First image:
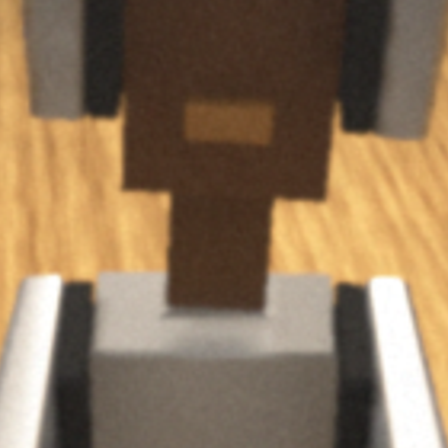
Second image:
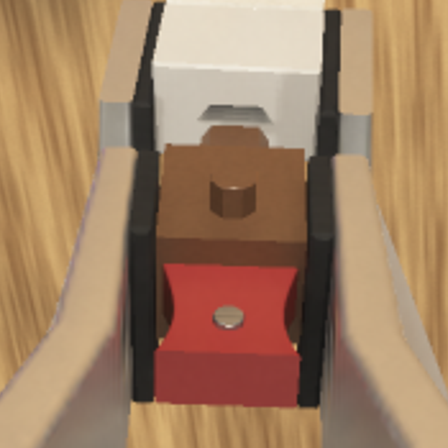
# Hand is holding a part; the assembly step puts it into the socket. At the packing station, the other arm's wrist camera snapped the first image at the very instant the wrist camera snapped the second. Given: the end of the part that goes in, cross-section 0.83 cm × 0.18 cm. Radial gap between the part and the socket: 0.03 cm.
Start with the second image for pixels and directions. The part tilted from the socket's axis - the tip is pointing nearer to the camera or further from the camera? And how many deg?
Further, 1°
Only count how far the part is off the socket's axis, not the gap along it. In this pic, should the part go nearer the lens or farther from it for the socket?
Nearer
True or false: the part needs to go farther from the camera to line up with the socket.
False
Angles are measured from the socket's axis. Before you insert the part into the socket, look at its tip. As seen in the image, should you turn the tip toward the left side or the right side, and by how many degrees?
The right side, 3 degrees
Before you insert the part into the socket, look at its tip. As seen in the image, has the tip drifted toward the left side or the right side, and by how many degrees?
The left side, 3 degrees
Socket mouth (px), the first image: (214, 310)
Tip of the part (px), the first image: (215, 304)
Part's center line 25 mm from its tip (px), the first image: (233, 15)
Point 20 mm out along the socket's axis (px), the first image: (215, 88)
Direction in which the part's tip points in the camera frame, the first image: [-0.06, 0.80, 0.59]
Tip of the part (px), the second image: (235, 131)
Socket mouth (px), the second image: (235, 114)
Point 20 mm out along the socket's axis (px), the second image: (223, 212)
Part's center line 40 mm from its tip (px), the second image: (227, 351)
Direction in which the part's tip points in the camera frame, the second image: [0.03, -0.63, 0.78]
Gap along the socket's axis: 1.6 mm
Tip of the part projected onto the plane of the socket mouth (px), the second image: (236, 124)
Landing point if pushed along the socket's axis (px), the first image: (215, 320)
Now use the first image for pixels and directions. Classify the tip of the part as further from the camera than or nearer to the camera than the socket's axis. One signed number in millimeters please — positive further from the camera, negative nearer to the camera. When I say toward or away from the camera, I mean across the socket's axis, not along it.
-1.5
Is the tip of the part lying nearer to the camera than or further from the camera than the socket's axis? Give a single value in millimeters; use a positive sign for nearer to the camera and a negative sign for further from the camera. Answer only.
1.5
